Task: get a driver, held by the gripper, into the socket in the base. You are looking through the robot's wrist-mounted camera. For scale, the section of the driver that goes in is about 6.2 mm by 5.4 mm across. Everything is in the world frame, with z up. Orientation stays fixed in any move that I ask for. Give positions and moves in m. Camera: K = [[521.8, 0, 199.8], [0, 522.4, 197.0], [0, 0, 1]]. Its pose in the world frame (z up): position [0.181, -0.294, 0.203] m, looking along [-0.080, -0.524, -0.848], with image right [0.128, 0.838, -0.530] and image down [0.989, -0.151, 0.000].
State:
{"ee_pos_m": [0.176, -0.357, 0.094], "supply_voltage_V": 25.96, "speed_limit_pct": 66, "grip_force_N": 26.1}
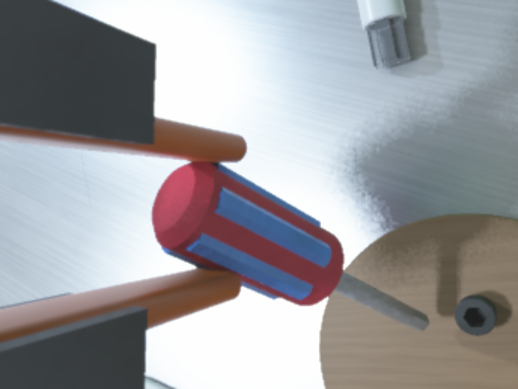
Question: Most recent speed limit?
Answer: 66%
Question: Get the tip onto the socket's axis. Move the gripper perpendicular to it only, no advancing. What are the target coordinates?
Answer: [0.175, -0.341, 0.094]
